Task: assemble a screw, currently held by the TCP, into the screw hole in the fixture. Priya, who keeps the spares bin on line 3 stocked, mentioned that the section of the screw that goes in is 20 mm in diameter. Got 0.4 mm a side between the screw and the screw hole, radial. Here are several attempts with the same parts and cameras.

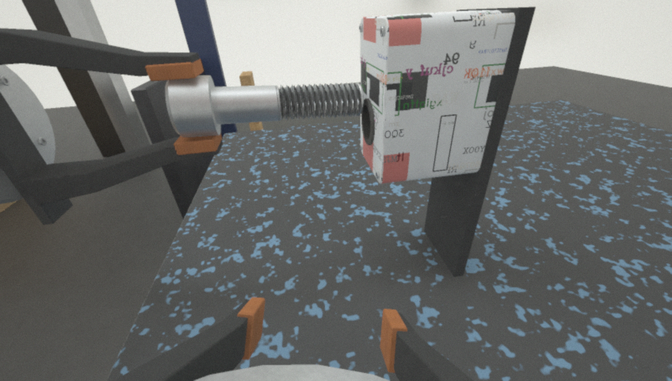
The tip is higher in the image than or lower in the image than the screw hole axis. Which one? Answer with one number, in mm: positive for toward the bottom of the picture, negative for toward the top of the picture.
-13.8
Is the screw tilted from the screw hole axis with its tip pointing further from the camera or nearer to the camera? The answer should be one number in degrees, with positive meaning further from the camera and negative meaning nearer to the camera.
+7
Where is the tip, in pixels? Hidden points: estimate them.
[358, 99]
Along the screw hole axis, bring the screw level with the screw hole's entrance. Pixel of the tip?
[363, 99]
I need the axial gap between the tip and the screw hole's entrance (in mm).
3.3

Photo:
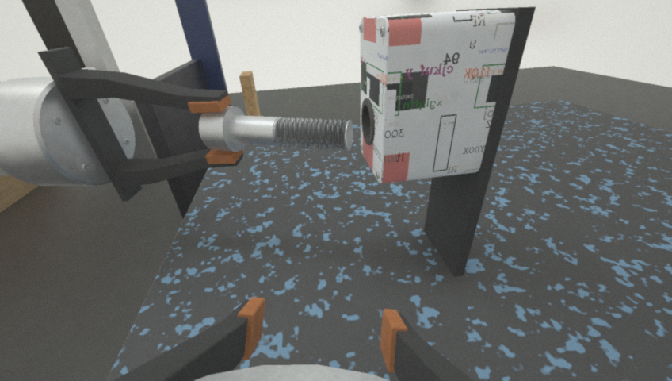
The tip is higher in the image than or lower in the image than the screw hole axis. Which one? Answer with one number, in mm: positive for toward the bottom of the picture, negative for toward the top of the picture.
+7.2
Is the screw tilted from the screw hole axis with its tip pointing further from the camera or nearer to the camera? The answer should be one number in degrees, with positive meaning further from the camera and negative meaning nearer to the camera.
-22
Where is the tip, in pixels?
[350, 135]
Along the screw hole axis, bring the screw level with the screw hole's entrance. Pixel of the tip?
[364, 134]
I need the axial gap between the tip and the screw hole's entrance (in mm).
9.6

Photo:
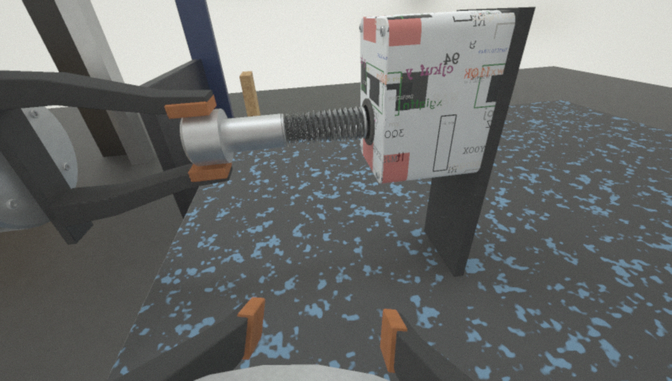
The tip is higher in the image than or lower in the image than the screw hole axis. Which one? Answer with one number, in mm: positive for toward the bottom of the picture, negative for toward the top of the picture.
-0.1
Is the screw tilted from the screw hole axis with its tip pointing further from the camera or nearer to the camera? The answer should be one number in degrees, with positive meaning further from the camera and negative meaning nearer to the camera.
0
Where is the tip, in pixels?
[363, 122]
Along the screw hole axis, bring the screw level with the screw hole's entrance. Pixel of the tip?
[366, 122]
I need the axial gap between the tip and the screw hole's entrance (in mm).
1.6

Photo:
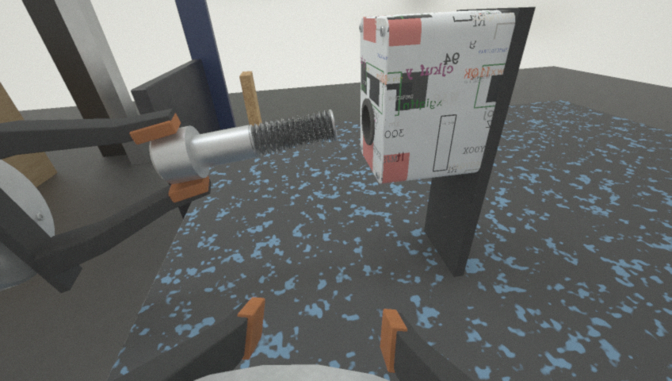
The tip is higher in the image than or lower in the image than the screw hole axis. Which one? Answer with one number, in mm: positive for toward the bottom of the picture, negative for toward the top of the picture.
-0.1
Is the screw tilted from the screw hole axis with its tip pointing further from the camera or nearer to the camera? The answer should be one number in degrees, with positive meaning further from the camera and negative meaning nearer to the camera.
-1
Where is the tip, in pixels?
[334, 125]
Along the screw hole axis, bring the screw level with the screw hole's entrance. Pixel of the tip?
[366, 122]
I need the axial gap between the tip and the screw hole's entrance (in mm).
20.0
